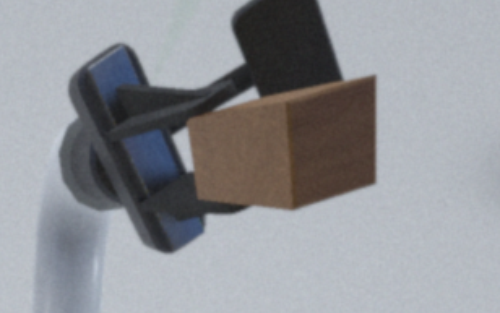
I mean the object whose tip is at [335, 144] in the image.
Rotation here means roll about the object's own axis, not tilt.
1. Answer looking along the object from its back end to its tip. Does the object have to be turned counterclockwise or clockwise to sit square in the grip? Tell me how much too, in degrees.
16° clockwise
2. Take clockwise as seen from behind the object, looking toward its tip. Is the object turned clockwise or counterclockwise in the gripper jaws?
Counterclockwise
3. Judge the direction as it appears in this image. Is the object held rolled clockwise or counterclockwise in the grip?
Clockwise
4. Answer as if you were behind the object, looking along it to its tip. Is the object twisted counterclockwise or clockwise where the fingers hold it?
Counterclockwise
